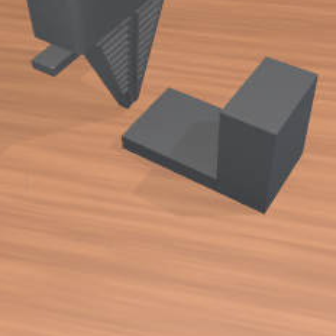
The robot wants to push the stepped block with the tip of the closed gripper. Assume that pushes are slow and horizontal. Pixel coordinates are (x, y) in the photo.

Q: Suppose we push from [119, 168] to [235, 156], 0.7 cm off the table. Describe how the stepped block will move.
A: It slides, and turns clockwise by about 20° (seen from above).
